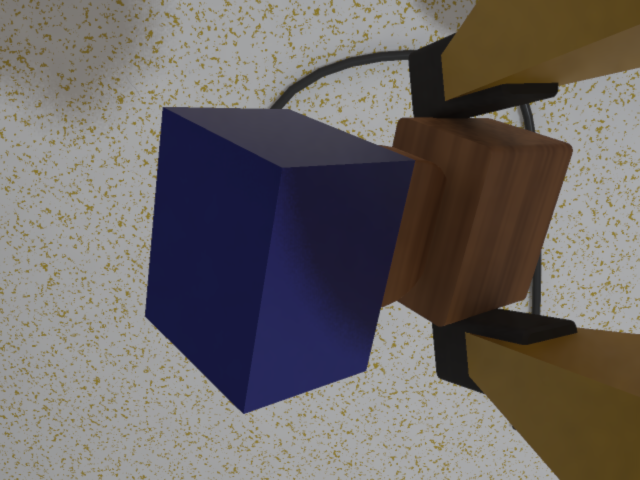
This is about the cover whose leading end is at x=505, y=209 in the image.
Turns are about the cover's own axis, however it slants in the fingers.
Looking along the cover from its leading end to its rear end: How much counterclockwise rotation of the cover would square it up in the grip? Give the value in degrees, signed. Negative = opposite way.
-24
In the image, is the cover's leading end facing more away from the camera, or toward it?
Away
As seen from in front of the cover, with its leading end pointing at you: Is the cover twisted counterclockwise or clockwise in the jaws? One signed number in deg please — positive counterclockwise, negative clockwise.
24
